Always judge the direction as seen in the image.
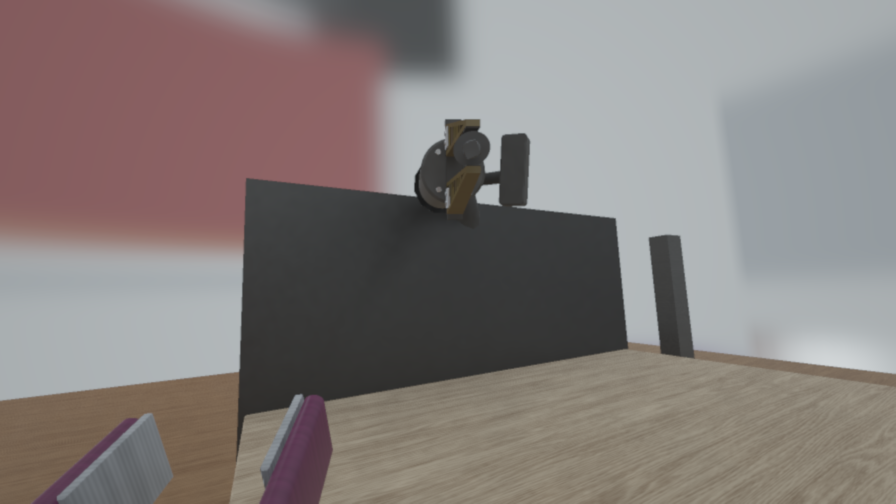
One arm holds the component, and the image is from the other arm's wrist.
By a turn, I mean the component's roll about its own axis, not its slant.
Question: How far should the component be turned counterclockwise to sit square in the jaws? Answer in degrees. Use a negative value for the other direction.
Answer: -21
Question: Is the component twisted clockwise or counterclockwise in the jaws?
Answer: counterclockwise
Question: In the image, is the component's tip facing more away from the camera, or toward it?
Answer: toward
